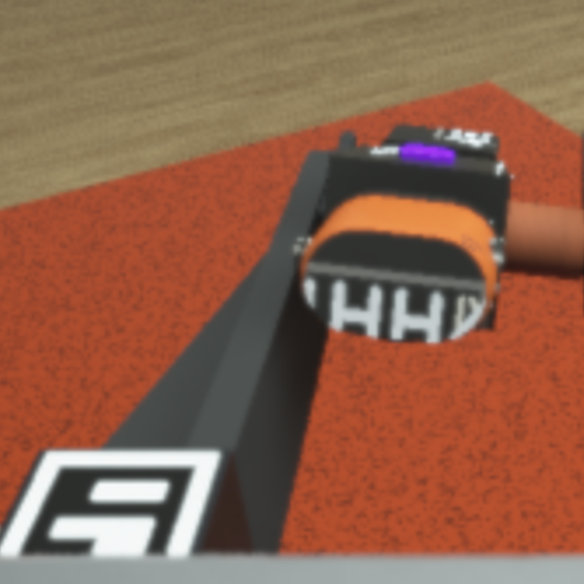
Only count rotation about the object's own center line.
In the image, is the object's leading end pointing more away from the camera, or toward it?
Away
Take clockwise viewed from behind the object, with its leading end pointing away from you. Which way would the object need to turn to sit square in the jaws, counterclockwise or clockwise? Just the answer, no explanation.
Counterclockwise
